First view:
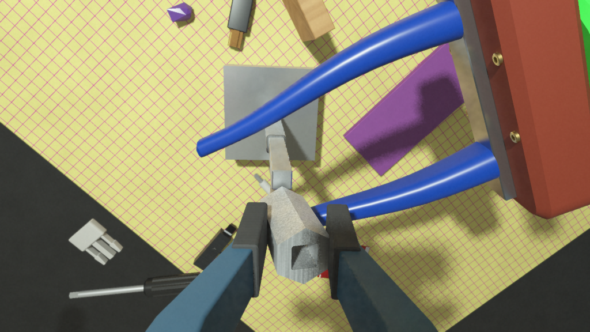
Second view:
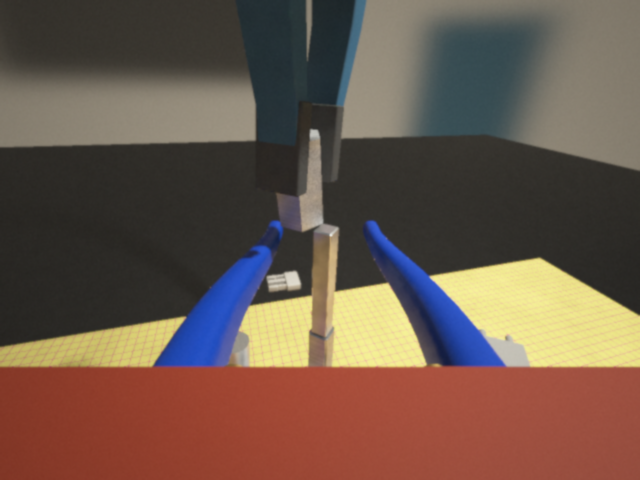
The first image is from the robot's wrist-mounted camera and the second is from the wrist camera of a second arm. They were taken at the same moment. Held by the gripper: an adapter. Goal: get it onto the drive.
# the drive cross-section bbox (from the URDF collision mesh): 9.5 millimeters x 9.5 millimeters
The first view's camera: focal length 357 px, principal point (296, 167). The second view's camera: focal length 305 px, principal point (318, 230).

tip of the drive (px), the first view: (282, 180)
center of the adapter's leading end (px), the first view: (281, 209)
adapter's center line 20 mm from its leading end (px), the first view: (291, 229)
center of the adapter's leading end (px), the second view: (301, 218)
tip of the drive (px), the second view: (326, 228)
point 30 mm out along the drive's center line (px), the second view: (329, 167)
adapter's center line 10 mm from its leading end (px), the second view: (300, 201)
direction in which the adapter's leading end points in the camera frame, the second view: [0.04, 0.82, 0.57]
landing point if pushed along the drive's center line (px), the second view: (301, 222)
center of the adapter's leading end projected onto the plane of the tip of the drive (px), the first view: (281, 207)
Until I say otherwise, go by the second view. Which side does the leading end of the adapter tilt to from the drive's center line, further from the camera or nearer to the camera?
further
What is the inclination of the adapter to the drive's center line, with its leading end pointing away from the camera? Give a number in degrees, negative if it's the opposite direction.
+8
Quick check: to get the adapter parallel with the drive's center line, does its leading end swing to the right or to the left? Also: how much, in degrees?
4 degrees left
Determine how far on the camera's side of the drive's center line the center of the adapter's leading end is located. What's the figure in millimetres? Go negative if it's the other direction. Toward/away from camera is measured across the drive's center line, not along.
-6.1
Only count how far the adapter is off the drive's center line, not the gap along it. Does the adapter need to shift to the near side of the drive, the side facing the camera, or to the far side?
near
